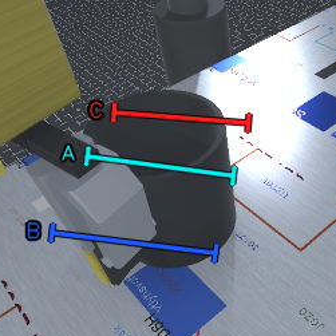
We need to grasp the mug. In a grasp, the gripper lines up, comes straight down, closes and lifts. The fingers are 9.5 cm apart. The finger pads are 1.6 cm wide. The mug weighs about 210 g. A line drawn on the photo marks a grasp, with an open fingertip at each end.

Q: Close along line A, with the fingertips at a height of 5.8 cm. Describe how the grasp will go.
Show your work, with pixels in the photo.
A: Open fingertips: (87, 156) and (233, 175)
Way in: clear.
The fingers overlap it by 2.3 cm from their tips.
Width at the pads: 8.2 cm
Once gripped, the pads press on it head-on.
Weight: about 210 g
Center of mass: (164, 192), 0.1 cm horizontally from the middle of where it's gripped
The pads can hold that.
Answer: It's held firmly, and lifts cleanly.
